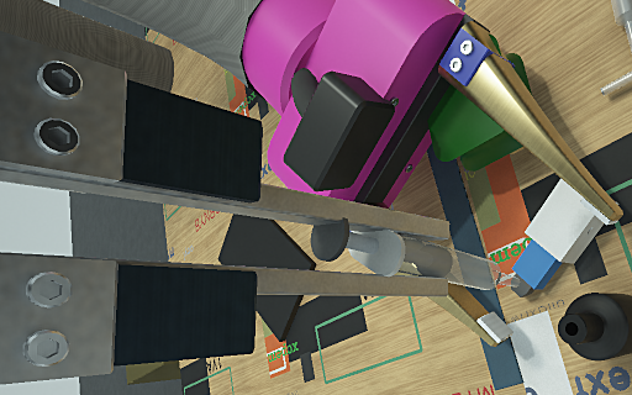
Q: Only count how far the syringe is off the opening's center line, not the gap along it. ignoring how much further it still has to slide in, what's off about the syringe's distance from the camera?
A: it's too far
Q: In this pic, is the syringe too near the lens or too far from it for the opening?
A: Too far
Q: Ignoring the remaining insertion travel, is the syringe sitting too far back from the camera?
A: Yes.
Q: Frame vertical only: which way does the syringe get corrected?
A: Toward the bottom
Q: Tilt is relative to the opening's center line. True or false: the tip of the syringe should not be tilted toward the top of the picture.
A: False
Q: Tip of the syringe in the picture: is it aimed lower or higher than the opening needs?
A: lower
